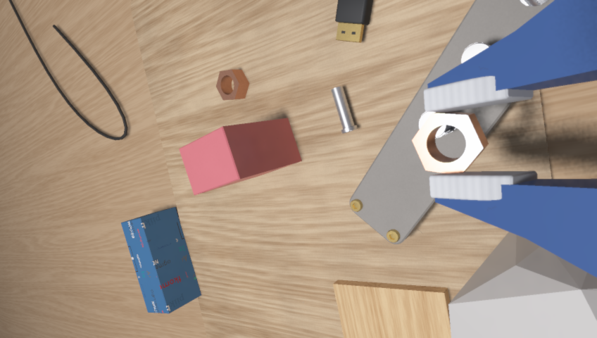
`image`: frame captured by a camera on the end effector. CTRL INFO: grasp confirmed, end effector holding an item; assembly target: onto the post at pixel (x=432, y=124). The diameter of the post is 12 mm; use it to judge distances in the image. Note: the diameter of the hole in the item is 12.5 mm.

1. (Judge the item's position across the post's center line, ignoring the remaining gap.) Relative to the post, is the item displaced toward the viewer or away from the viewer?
Toward the viewer

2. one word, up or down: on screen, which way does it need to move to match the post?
up

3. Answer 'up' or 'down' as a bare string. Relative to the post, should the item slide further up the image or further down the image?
up

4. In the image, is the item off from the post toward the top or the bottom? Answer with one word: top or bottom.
bottom
